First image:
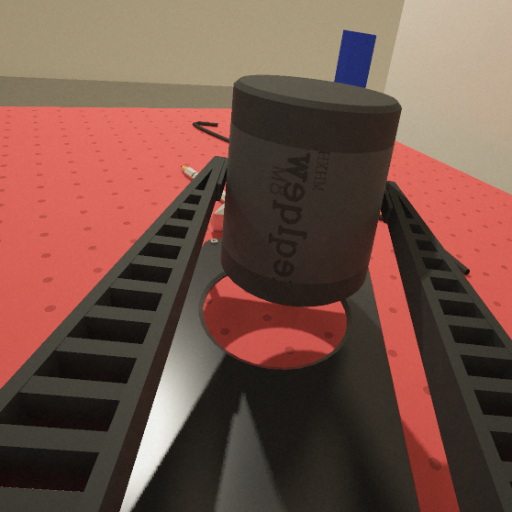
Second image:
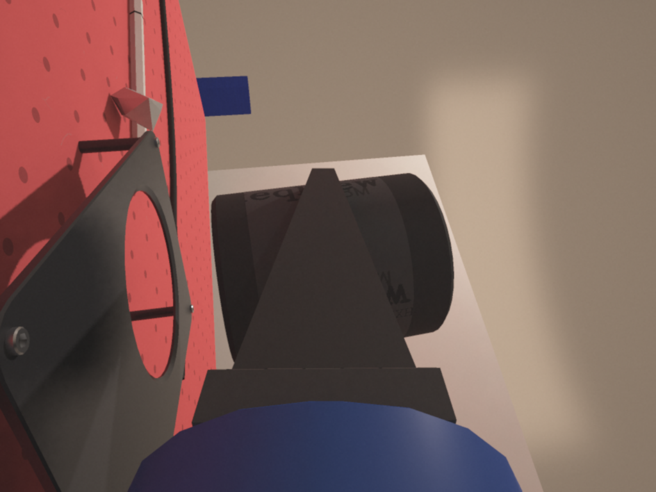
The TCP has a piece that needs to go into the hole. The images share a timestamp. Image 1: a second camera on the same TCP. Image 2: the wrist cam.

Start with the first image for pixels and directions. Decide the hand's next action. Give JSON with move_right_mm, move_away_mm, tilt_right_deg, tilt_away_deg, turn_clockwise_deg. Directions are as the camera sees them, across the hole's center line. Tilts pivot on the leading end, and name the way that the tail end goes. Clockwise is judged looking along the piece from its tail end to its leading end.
{"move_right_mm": -4.4, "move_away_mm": -3.0, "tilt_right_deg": 1, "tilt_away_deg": -2, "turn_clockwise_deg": 0}
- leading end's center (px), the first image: [294, 261]
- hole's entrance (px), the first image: [277, 305]
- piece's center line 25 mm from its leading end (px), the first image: [301, 212]
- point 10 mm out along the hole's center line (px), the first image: [279, 288]
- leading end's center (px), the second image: [224, 281]
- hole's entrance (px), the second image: [157, 282]
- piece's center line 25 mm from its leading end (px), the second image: [289, 271]
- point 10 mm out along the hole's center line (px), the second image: [186, 279]
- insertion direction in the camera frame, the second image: [-0.98, 0.10, -0.15]
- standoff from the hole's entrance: 23.4 mm
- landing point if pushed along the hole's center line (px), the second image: [161, 288]
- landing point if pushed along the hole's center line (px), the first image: [286, 303]

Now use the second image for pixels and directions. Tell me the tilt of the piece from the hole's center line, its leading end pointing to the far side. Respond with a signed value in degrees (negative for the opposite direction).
-1
